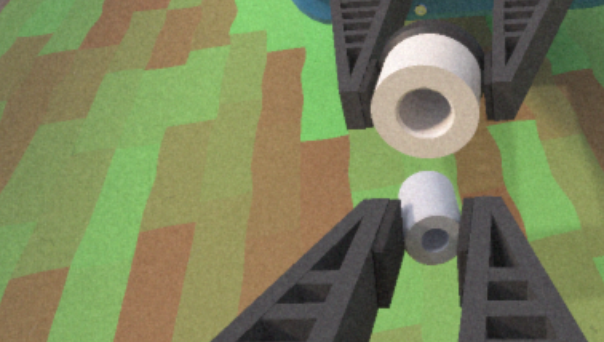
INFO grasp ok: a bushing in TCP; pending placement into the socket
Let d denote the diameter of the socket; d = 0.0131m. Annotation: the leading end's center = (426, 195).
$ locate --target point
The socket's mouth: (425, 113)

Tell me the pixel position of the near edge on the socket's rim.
(429, 90)

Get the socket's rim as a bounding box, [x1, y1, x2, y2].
[398, 90, 451, 135]

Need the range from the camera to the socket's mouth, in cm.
16.4 cm

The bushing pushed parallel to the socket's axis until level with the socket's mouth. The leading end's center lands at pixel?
(439, 114)

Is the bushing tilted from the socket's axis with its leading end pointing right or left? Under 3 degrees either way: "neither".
Left

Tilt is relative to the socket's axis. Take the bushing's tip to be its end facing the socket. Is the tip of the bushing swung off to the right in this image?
No.

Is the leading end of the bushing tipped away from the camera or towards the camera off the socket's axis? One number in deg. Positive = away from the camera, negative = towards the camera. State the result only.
+9

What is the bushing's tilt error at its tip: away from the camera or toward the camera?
The tip is off by 9° away from the camera.
